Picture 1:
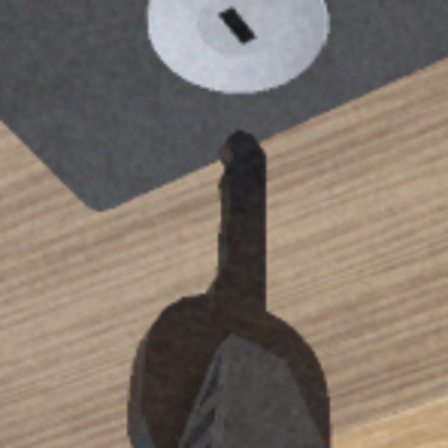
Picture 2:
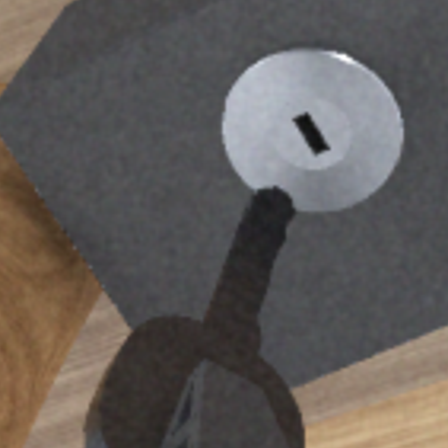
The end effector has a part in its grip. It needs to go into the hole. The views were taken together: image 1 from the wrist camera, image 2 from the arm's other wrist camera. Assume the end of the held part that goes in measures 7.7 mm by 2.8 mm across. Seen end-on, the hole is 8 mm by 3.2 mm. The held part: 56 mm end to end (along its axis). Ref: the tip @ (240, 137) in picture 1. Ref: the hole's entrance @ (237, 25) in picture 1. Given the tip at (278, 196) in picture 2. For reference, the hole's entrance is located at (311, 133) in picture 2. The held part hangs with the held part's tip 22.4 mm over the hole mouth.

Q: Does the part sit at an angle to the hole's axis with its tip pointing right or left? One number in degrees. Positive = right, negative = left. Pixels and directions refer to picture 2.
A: 3

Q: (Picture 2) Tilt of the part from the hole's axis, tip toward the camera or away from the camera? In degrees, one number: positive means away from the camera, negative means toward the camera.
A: -1

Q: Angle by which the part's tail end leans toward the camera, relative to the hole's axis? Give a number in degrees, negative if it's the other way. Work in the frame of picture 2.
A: -1

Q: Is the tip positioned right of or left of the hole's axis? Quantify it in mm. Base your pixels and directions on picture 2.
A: left, 3 mm

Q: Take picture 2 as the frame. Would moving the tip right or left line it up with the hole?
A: right

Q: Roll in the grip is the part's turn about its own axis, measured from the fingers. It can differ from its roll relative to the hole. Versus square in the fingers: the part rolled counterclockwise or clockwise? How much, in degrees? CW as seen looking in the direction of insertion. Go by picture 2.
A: counterclockwise, 4 degrees

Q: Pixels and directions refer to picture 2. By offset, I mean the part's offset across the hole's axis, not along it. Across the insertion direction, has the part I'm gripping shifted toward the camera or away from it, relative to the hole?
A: It has shifted toward the camera.

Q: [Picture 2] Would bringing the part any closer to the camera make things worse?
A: Yes

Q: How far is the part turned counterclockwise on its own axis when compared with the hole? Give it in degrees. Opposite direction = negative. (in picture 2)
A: 30

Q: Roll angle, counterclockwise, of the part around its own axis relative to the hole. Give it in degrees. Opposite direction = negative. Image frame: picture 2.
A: 30
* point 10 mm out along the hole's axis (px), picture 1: (232, 65)
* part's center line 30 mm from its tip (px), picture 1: (235, 306)
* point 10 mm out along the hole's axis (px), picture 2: (303, 168)
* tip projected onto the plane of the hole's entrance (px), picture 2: (298, 115)
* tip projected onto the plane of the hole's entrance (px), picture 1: (250, 40)
